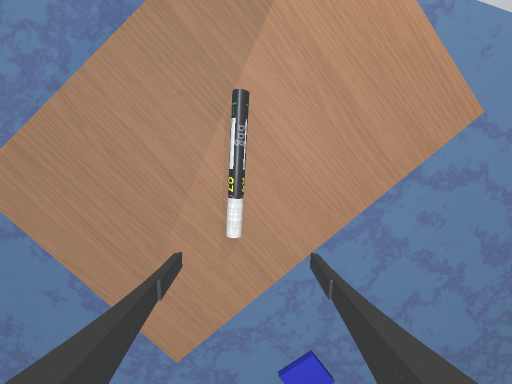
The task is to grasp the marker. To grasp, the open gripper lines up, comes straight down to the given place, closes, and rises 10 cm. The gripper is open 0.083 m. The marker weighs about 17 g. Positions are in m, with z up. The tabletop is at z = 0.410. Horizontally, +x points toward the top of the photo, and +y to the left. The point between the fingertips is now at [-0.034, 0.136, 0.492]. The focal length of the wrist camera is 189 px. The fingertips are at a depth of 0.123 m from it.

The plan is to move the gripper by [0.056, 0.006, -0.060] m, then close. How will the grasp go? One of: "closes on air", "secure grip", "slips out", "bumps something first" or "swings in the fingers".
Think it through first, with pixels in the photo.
Open fingertips: [194, 169] and [285, 170]
Their height above the table: 0.022 m
Way in: clear.
Between the pads: nothing. They close 0.006 m short of it.
Answer: closes on air
